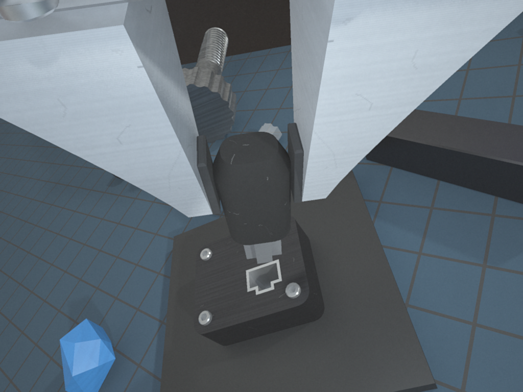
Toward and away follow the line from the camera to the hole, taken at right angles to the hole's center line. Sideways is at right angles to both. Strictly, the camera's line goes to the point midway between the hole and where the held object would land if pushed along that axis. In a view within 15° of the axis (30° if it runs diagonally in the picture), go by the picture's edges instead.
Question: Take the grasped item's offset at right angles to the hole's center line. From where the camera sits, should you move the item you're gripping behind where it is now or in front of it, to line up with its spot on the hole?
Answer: Behind
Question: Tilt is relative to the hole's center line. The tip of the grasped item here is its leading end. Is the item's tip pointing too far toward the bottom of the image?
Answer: Yes
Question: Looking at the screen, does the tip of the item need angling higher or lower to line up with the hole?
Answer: Higher
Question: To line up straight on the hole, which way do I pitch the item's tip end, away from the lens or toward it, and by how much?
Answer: Toward the lens, 17°
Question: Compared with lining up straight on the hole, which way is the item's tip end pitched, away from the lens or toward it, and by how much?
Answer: Away from the lens, 17°
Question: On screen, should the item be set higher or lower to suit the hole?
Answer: lower
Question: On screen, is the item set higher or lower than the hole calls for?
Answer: higher
